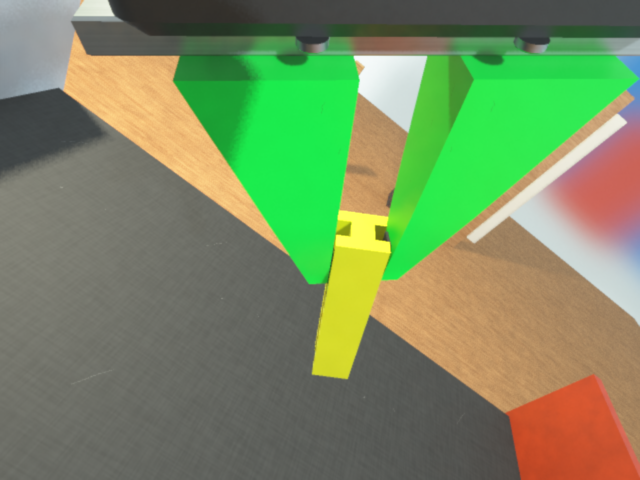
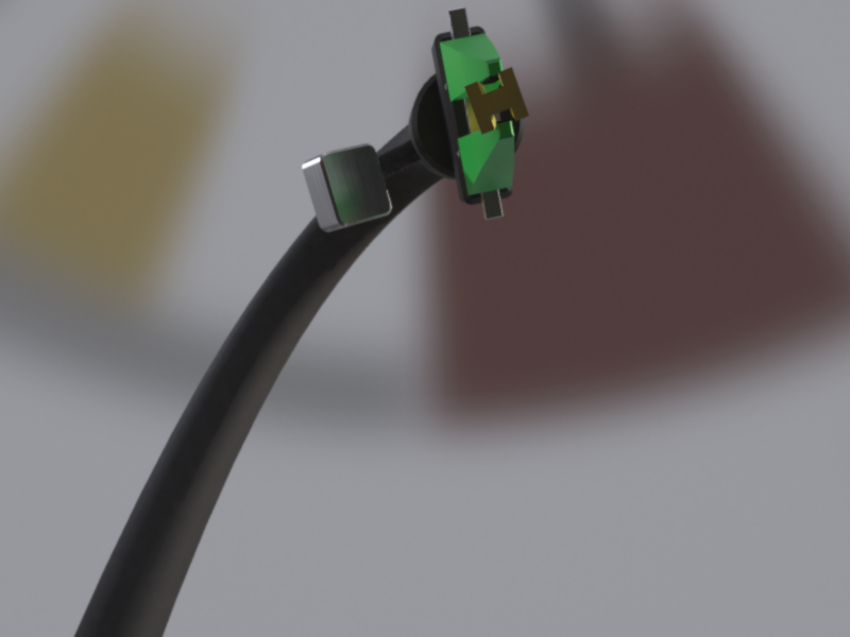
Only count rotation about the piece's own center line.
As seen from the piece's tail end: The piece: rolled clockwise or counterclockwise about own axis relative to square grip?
clockwise
